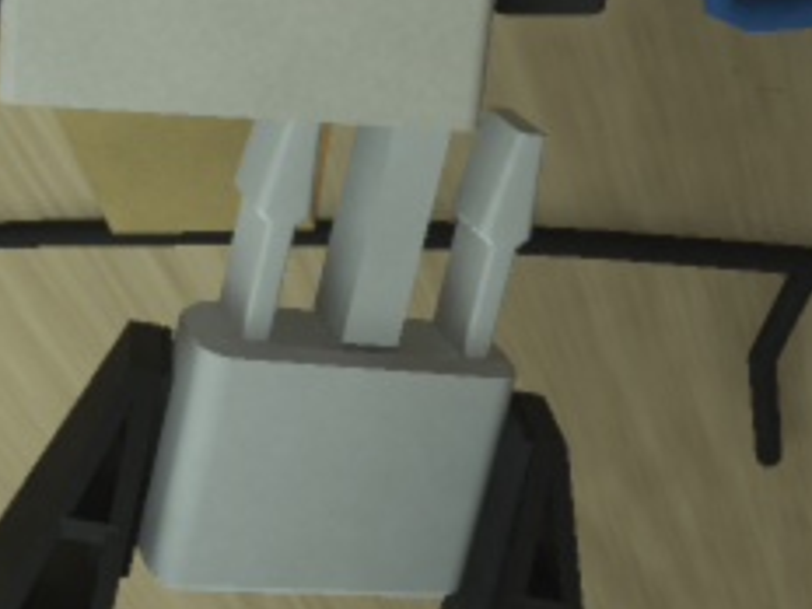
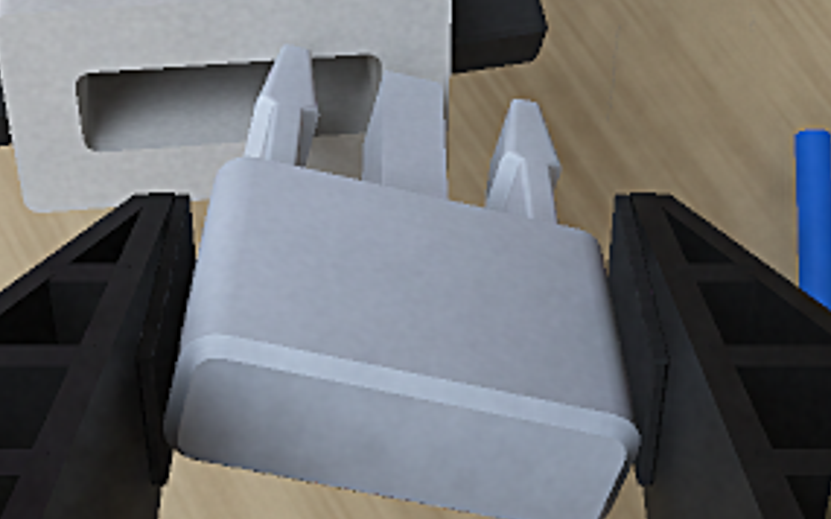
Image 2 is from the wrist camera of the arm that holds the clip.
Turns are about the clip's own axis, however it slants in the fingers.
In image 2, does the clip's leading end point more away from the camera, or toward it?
Away

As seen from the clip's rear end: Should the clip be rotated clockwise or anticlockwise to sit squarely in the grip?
Anticlockwise

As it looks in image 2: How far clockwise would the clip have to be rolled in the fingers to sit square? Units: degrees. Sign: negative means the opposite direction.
-15

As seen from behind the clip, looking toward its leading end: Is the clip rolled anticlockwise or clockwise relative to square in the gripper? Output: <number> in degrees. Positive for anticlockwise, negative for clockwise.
-15
